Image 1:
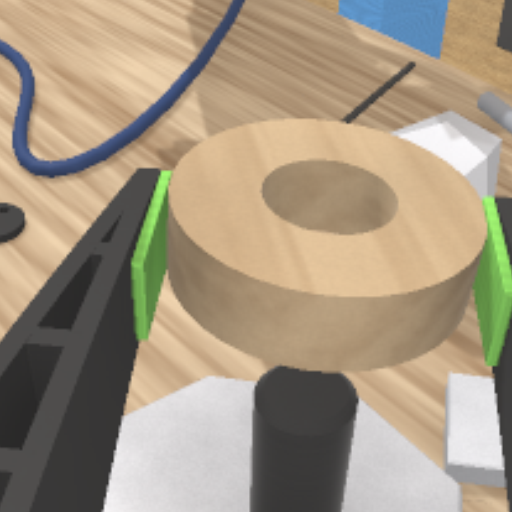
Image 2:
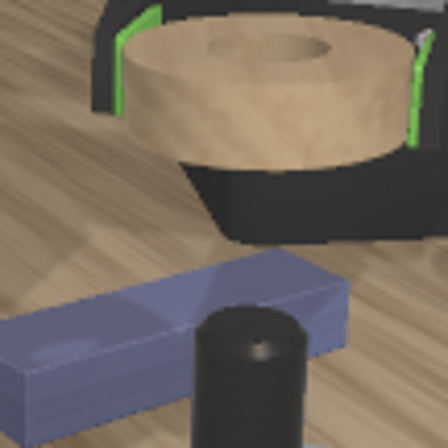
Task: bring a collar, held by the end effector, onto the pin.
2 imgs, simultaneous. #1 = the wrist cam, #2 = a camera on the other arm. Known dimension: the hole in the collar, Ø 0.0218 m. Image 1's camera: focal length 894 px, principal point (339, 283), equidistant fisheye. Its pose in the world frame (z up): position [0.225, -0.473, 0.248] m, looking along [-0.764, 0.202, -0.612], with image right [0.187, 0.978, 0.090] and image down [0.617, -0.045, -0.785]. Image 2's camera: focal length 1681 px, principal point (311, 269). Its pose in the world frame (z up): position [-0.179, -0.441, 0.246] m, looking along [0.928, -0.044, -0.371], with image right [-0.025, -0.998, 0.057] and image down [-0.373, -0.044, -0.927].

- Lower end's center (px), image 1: (319, 267)
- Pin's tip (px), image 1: (306, 389)
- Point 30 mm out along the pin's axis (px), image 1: (318, 269)
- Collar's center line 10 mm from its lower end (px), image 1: (326, 218)
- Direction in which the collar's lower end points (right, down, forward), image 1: [-0.13, 0.78, 0.61]
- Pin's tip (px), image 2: (252, 323)
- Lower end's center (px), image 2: (268, 127)
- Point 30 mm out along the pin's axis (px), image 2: (259, 167)
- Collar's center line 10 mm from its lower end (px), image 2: (268, 72)
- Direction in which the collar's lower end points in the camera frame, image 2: [-0.02, 0.93, 0.37]
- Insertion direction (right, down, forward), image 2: [-0.06, 0.93, 0.37]
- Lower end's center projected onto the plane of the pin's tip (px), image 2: (259, 310)
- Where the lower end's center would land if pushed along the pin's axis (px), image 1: (305, 414)
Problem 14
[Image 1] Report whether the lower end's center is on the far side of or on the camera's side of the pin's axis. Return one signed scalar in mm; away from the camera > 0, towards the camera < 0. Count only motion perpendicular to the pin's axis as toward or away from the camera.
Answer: -7
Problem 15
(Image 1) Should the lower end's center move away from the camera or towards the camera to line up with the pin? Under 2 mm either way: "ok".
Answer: Away
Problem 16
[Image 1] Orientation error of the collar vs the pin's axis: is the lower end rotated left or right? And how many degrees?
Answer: 2° left
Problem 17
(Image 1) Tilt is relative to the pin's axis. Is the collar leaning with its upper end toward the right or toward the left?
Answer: Its upper end is leaning toward the right.
